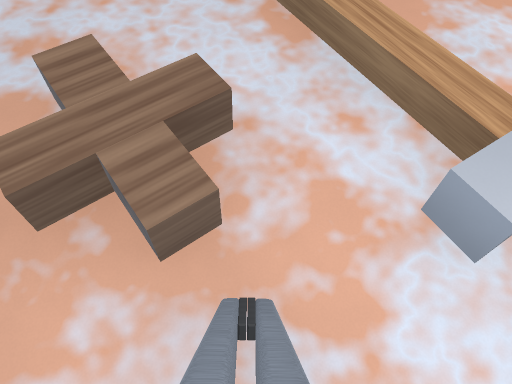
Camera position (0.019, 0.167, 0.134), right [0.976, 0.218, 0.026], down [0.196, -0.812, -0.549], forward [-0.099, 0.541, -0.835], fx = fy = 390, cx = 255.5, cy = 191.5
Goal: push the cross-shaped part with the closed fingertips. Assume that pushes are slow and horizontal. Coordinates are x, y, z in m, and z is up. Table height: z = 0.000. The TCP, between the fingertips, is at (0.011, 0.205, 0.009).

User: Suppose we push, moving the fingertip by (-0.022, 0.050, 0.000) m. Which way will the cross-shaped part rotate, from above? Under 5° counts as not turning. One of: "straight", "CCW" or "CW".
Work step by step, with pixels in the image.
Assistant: The push goes from (247, 304) to (221, 170).
In the image, it goes mostly up.
The center of mass is at (122, 136). Projected to the push's height, it's at (124, 141).
The push's line passes right of the center of mass.
Pushing up, right of the center of mass, turns it counterclockwise.
Answer: CCW
